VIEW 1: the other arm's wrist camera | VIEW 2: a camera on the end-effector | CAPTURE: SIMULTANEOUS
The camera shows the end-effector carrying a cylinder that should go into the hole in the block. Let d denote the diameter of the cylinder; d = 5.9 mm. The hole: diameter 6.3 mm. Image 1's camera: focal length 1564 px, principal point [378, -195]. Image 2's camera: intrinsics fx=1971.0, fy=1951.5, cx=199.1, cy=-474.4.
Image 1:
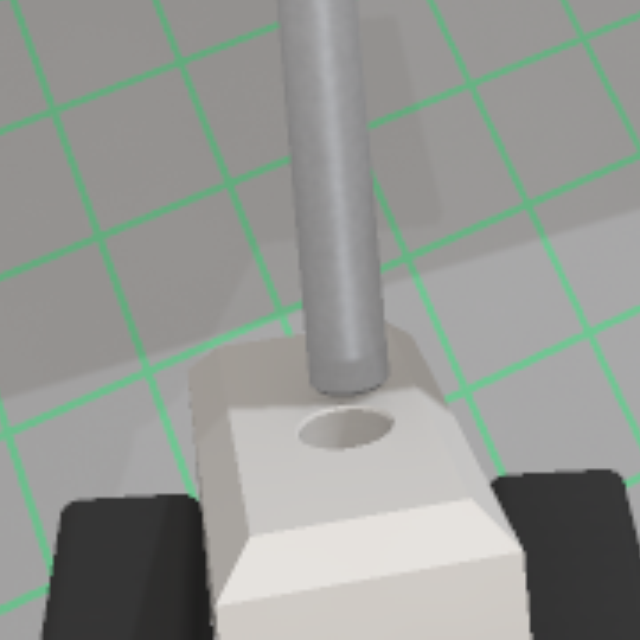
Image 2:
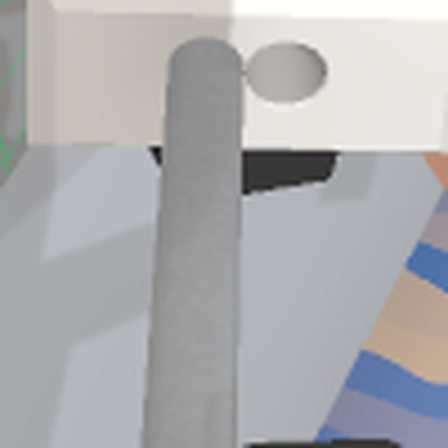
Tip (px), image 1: [349, 383]
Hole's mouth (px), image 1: [344, 426]
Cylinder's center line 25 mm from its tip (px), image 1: [320, 40]
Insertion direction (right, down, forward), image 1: [0.09, 1.00, 0.04]
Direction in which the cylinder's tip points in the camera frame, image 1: [0.09, 1.00, -0.01]
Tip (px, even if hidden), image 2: [206, 63]
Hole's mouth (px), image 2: [285, 75]
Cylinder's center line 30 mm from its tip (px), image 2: [191, 379]
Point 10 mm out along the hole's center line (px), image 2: [293, 169]
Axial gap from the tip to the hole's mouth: 0.3 mm
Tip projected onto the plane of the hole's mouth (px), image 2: [206, 60]
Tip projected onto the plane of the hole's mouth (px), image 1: [350, 387]

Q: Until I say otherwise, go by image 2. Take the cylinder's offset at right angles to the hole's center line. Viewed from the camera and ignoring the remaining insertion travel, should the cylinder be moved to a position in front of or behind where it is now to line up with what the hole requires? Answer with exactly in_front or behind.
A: behind

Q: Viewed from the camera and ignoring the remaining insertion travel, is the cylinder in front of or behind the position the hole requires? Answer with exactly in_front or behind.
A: in_front

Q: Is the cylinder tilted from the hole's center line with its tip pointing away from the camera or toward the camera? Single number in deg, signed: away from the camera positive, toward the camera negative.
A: 1

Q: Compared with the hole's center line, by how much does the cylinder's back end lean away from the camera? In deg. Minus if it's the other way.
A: -1

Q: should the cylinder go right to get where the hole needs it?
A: yes

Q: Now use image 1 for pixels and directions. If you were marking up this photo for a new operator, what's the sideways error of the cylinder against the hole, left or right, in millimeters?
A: Right, 0.6 mm
